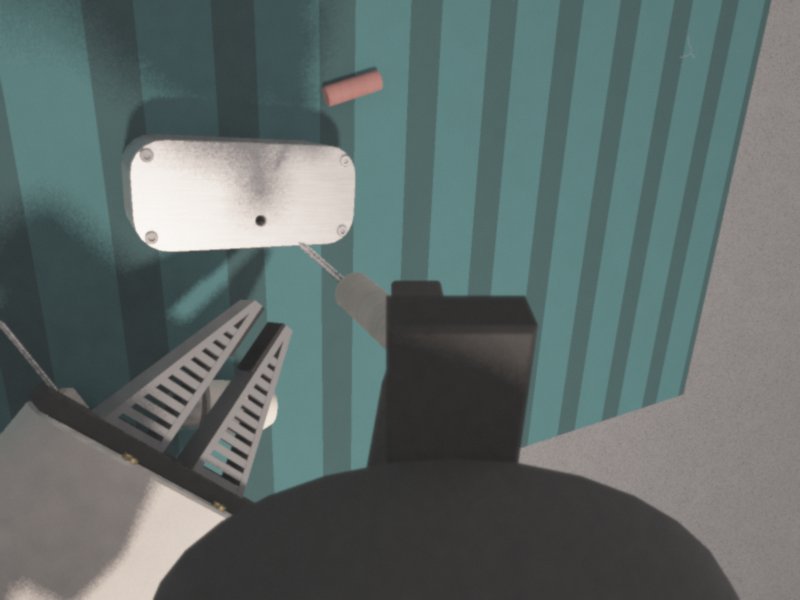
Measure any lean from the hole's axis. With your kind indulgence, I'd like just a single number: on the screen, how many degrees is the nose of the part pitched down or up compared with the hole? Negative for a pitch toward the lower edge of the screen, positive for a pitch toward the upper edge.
+7°
